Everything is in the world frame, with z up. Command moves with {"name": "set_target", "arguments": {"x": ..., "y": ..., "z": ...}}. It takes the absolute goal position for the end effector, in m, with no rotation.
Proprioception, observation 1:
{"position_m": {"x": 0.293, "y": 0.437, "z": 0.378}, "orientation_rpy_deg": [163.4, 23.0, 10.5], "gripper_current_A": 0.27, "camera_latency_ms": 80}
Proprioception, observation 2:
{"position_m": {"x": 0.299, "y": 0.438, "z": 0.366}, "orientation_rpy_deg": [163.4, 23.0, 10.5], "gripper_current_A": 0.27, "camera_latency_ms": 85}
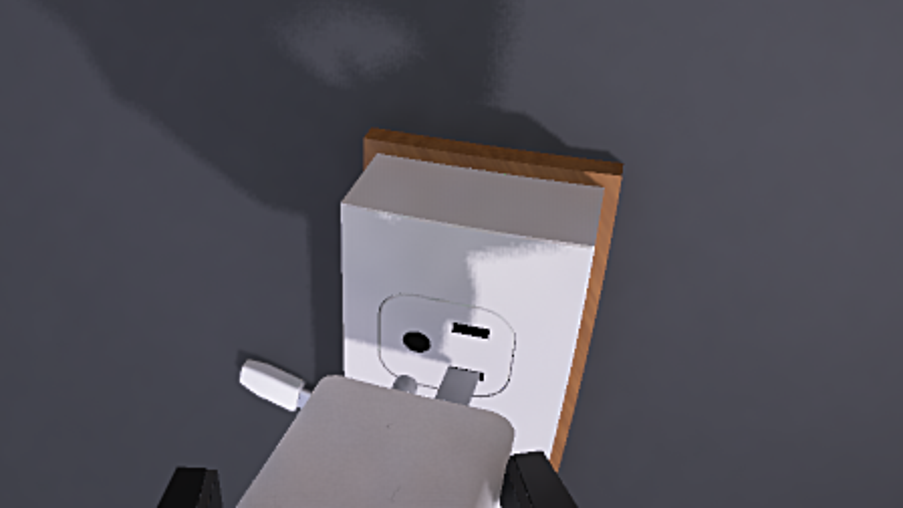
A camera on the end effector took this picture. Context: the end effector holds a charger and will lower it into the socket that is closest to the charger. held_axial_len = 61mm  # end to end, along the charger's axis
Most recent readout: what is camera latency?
85 ms
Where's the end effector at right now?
{"x": 0.299, "y": 0.438, "z": 0.366}
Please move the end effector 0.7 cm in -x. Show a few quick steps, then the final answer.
Now at {"x": 0.299, "y": 0.438, "z": 0.366}
Move by {"x": -0.007, "y": 0.000, "z": 0.000}
x: 0.299 - 0.007 = 0.292
y: 0.438 + 0.000 = 0.438
z: 0.366 + 0.000 = 0.366
Final answer: {"name": "set_target", "arguments": {"x": 0.292, "y": 0.438, "z": 0.366}}
